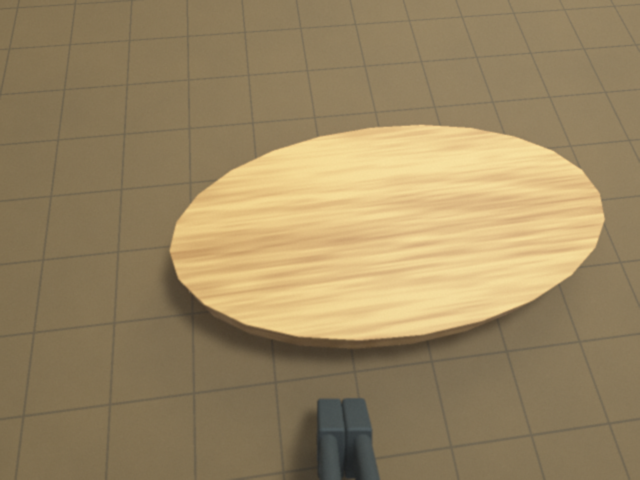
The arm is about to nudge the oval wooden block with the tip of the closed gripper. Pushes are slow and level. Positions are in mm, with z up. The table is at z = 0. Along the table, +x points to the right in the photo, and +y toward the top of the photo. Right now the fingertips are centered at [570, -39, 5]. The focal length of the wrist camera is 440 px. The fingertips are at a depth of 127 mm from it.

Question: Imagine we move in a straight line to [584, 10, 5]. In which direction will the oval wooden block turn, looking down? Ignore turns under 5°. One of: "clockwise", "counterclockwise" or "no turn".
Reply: no turn
